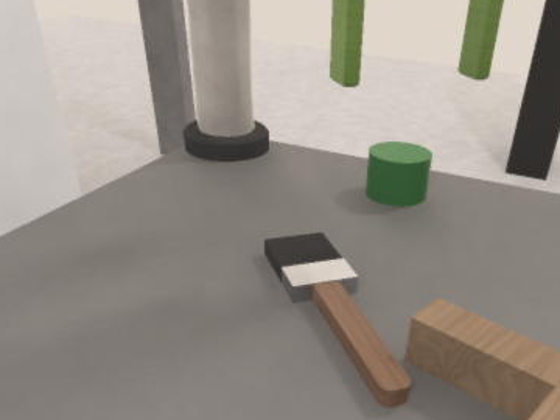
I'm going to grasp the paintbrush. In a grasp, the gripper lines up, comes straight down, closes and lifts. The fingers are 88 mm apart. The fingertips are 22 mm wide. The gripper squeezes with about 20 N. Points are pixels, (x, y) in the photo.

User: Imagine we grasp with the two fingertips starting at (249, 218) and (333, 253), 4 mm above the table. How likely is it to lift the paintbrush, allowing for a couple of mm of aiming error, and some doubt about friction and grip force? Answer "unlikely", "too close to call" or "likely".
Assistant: unlikely
